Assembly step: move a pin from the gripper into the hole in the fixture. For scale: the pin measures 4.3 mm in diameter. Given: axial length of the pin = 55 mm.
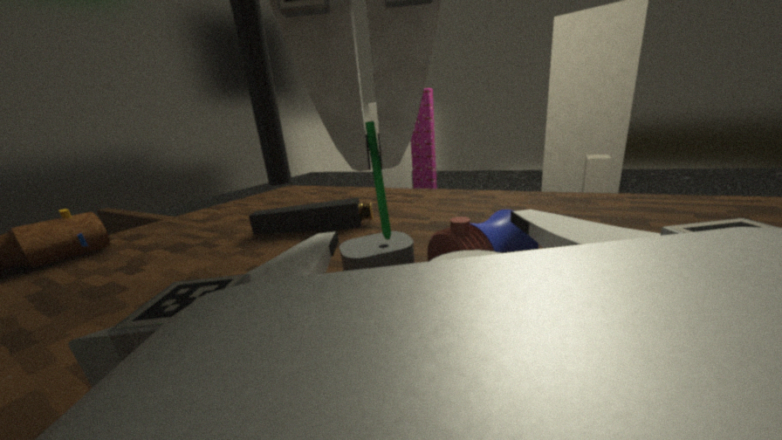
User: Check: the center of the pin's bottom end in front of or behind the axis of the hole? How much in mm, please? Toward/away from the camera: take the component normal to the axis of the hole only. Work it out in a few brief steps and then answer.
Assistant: Bottom at (387, 239), hole at (383, 246)
Gap along the axis ≈ 4.9 mm
Pushed straight in, it lands at (388, 248)
Its miss has a component of 3.1 px toward the viewer
Scale that way ≈ 0.8 px/mm
Offset = 3.1 / 0.8 = 3.9 mm
Answer: In front, 3.9 mm
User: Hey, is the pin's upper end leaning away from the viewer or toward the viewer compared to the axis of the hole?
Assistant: Away
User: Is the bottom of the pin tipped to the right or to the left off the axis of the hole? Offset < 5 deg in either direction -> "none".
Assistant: none
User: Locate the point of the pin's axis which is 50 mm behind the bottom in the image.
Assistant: (371, 132)
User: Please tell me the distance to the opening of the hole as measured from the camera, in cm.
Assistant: 14.3 cm
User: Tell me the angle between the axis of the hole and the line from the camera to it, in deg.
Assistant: 67 deg
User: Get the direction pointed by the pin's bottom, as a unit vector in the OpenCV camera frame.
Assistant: [0.15, 0.98, 0.16]
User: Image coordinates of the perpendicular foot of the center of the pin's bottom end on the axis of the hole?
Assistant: (382, 236)
